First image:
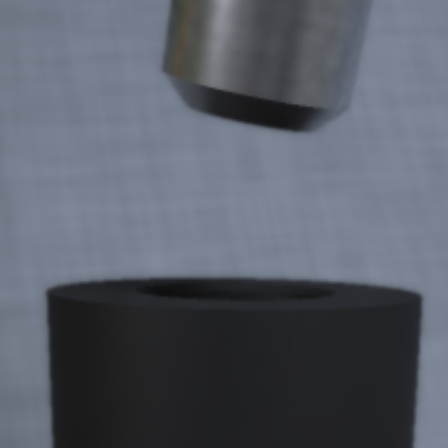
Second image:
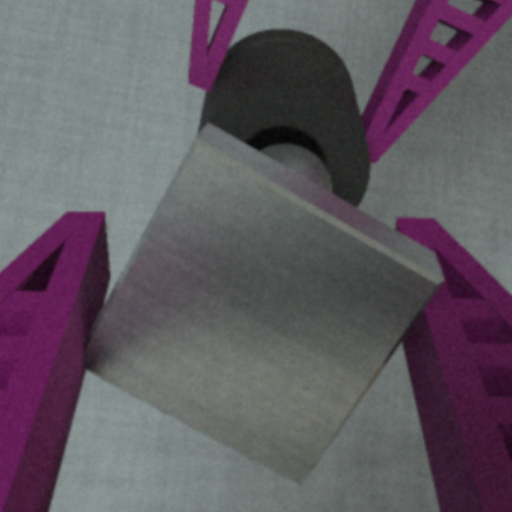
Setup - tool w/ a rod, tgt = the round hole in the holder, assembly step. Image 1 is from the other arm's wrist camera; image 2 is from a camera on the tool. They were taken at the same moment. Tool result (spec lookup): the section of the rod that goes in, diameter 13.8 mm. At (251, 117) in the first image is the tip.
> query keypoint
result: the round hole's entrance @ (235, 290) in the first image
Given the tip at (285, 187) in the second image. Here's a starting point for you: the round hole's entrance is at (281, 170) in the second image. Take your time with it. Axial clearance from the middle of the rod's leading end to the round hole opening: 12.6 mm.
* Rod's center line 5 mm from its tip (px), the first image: (264, 42)
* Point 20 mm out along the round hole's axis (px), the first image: (238, 12)
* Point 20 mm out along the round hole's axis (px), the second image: (282, 232)
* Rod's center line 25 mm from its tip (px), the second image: (272, 238)
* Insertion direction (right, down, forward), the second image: [0.01, -0.50, 0.86]
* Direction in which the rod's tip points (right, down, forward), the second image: [0.09, -0.30, 0.95]
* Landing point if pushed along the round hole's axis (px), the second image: (284, 151)
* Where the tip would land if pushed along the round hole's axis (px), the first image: (248, 294)
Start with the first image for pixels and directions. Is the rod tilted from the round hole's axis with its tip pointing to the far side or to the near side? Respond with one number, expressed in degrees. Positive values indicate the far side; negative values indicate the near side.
10
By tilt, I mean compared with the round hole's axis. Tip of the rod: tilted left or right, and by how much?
Left by 10°
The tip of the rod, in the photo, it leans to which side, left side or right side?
left
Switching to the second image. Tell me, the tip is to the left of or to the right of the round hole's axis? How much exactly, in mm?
0.6 mm right
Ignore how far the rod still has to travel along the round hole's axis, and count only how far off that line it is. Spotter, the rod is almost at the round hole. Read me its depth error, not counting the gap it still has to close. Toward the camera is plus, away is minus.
+3.4 mm
